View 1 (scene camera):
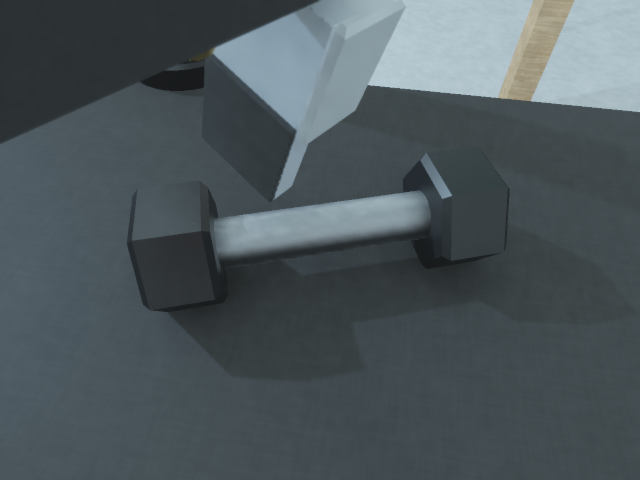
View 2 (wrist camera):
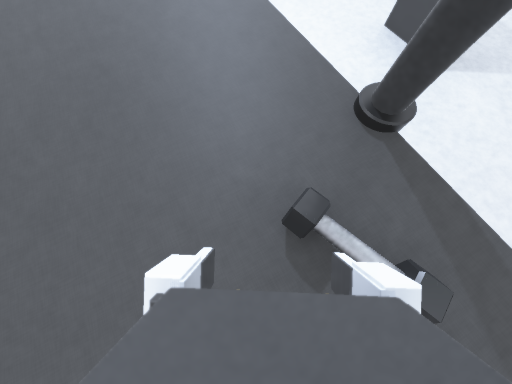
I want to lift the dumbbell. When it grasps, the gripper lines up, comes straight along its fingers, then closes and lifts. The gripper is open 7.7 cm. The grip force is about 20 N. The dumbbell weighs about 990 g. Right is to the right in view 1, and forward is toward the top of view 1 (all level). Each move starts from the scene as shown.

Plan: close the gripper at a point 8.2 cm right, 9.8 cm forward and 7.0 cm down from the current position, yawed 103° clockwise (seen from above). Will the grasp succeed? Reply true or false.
false

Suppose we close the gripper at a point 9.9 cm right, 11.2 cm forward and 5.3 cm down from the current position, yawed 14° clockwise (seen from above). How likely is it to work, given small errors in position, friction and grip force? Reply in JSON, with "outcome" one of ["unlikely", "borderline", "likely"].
{"outcome": "unlikely"}

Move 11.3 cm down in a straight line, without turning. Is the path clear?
No.

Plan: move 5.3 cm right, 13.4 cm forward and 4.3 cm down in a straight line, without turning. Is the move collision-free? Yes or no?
Yes
